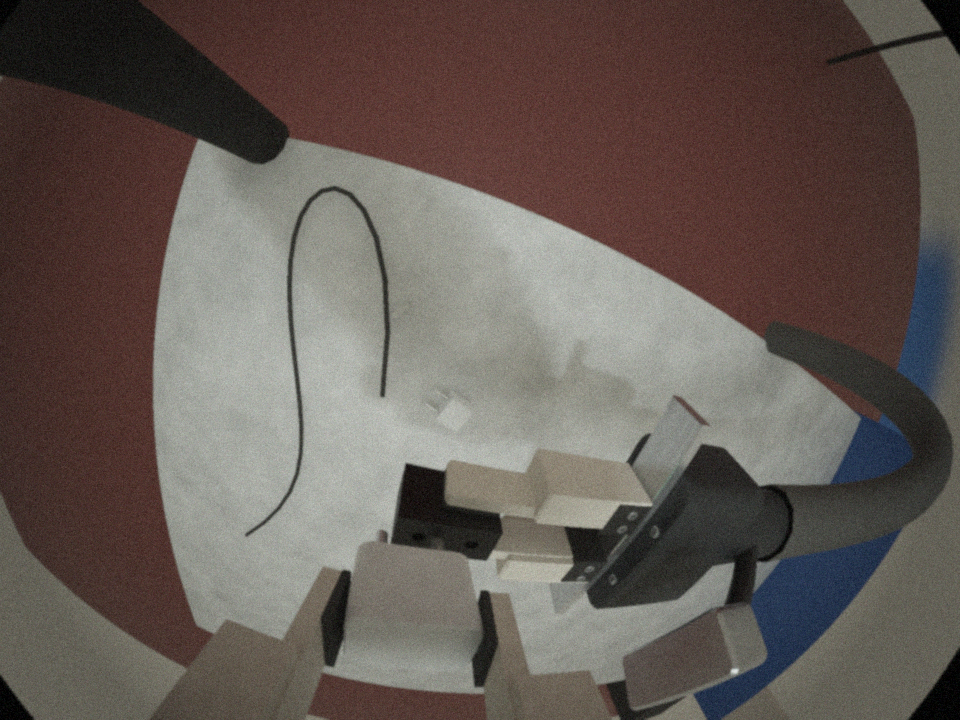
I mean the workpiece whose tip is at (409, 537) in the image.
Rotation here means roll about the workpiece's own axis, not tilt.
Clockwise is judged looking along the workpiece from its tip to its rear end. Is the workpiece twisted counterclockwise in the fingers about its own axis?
Yes
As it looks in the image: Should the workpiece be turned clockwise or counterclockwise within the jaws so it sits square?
Counterclockwise
